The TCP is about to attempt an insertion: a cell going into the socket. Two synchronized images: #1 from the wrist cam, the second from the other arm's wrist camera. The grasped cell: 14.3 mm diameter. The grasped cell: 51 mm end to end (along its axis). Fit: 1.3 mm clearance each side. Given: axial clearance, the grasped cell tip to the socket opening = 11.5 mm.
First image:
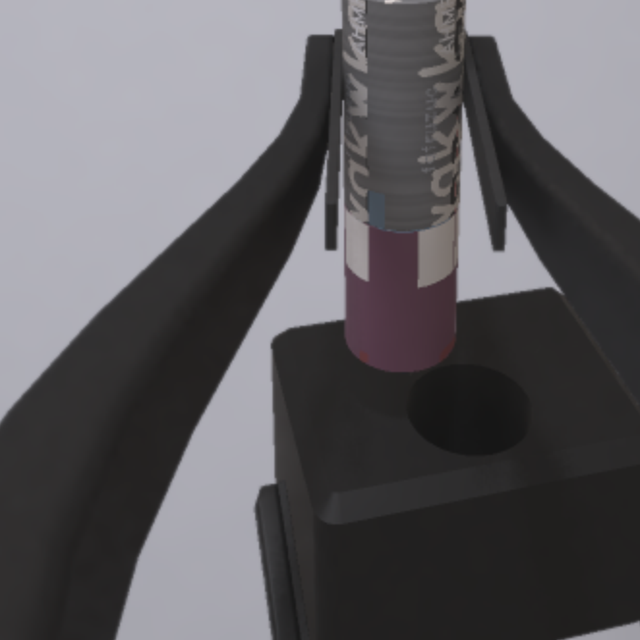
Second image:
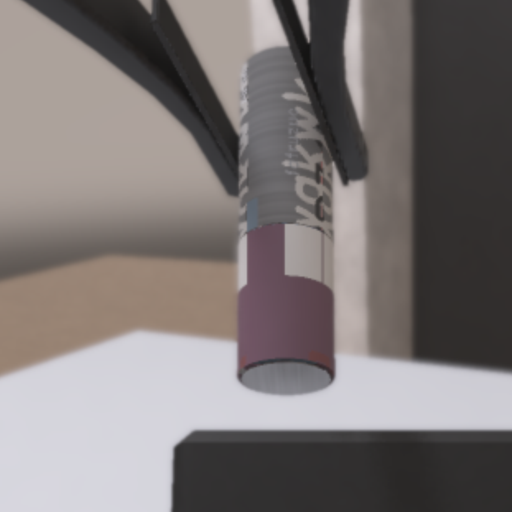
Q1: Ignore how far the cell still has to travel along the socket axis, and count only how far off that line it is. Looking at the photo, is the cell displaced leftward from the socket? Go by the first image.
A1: Yes

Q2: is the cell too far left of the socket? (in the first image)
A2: yes
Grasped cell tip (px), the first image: (400, 336)
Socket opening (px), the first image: (469, 407)
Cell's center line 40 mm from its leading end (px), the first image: (402, 56)
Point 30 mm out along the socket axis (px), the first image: (477, 213)
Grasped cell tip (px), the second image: (286, 380)
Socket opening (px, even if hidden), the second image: (350, 451)
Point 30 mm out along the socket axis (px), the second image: (348, 254)
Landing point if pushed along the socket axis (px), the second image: (285, 456)
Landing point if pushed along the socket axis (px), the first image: (399, 407)

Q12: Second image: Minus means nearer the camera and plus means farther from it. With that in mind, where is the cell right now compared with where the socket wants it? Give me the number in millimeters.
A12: +2.2 mm
